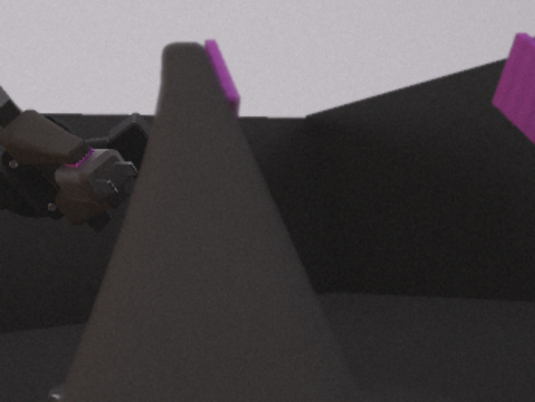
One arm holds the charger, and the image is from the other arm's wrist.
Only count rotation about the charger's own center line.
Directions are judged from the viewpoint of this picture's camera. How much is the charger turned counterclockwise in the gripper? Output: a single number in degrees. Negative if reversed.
-6
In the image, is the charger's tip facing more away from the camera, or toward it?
toward
